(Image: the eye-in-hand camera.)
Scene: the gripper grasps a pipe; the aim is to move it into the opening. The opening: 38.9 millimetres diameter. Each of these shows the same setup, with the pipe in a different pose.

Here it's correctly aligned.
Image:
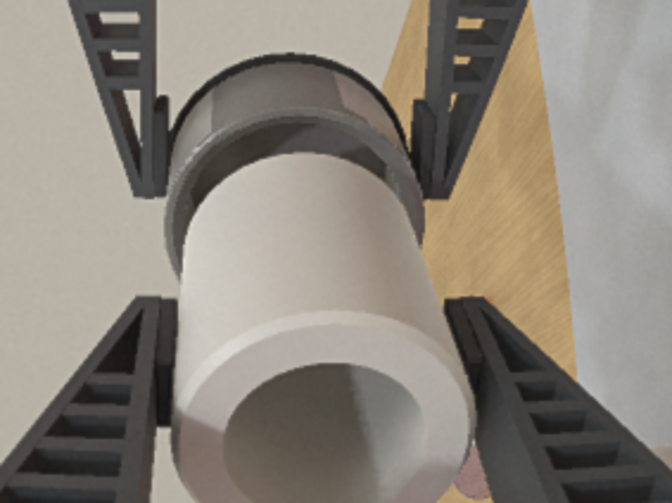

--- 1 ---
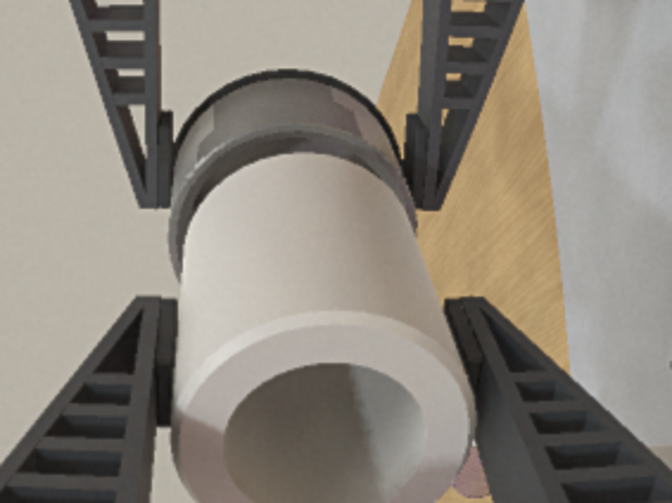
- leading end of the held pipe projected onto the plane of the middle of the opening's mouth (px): (293, 214)
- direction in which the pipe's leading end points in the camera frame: [0.01, -0.38, 0.92]

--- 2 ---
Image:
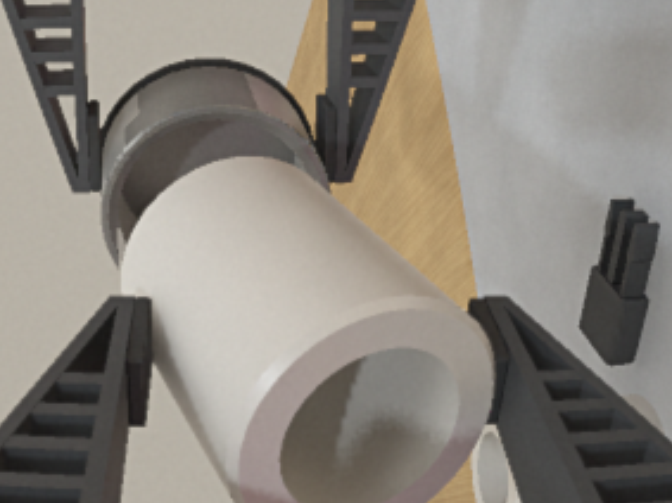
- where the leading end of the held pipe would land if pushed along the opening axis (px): (214, 182)
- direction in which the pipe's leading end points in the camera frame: [-0.34, -0.35, 0.87]

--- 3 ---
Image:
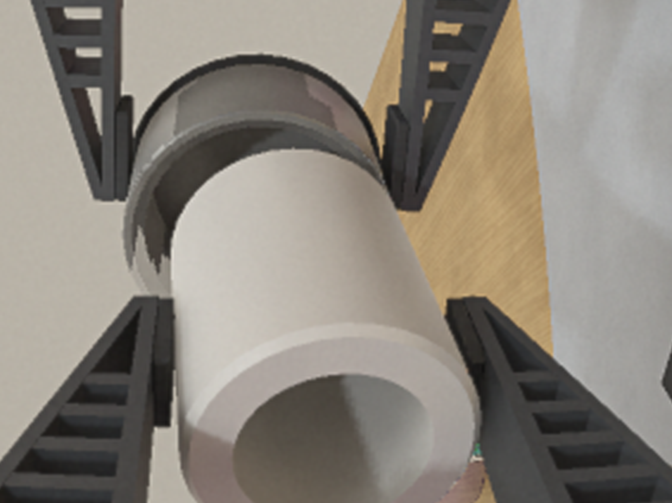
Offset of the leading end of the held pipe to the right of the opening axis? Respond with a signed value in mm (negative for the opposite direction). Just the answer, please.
+4.4
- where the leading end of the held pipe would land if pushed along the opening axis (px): (286, 242)
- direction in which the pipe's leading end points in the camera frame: [-0.06, -0.43, 0.90]

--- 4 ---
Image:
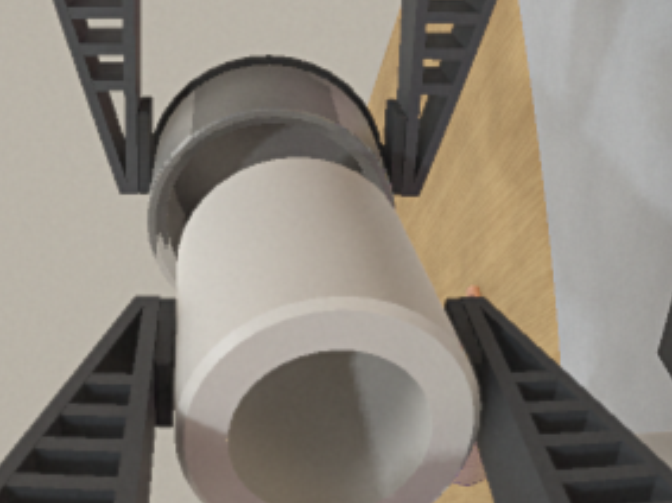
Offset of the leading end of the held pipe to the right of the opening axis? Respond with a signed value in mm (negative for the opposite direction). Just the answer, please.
+2.9
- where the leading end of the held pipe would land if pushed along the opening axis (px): (286, 213)
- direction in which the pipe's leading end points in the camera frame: [-0.02, -0.33, 0.94]
